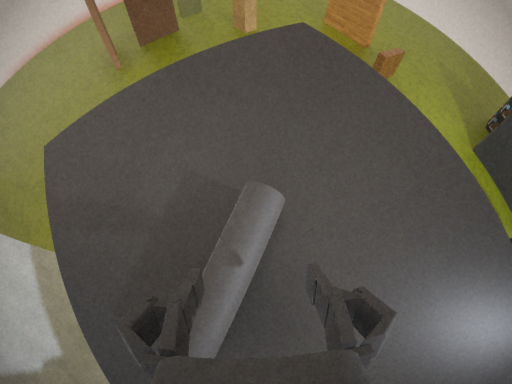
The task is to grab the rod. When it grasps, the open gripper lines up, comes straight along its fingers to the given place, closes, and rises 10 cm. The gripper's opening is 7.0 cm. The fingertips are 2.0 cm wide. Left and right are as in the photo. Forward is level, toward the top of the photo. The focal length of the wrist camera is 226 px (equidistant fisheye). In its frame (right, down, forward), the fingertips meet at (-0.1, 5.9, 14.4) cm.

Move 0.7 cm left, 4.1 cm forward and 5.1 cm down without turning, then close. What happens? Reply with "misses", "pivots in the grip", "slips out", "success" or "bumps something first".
pivots in the grip
